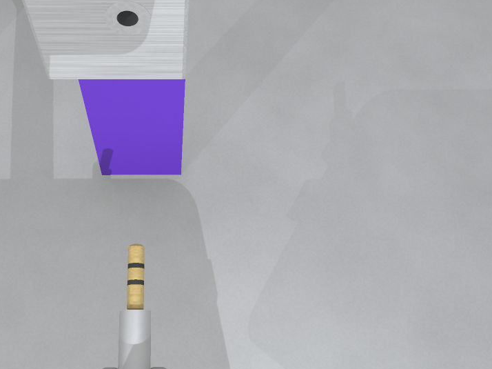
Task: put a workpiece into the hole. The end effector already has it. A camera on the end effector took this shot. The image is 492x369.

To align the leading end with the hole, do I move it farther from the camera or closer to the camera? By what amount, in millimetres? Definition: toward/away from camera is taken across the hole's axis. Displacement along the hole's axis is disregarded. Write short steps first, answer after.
Leading end at [136, 245], hole at [127, 18]
Gap along the axis ≈ 26.8 mm
Pushed straight in, it lands at [139, 138]
Its miss has a component of 116.3 px farther from the camera
Scale that way ≈ 2.96 px/mm
Offset = 116.3 / 2.96 = 39.3 mm
So: Closer, 39.3 mm

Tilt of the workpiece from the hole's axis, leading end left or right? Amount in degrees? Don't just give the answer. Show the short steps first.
Leading end at [136, 245]
20 mm back along its center line: [134, 341]
If it were straight, that would be at [133, 340]
The difference has a component of 1.0 px right
At about 4.99 px/mm, that's 1.0 / 4.99 = 0.2 mm
Its back end leans asin(0.2 / 20) = 1° that way, so its leading end points left
So: Left, 1 degree

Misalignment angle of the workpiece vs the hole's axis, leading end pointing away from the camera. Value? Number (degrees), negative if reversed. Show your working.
If it were straight, the workpiece would be seen about 70° from end-on
It's seen about 76° from end-on
Its back end leans 76 - 70 = 6° farther from the camera, so its leading end points closer to the camera
So: -6

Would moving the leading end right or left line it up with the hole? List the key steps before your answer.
Leading end at [136, 245], hole at [127, 18]
Gap along the axis ≈ 26.8 mm
Pushed straight in, it lands at [139, 138]
Its miss has a component of 14.8 px right
Scale that way ≈ 4.9 px/mm
Offset = 14.8 / 4.9 = 3.0 mm
So: Left
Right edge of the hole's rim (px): [138, 19]
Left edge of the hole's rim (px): [116, 17]
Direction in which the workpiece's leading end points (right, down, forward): [-0.01, -0.94, 0.34]
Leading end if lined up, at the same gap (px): [121, 154]
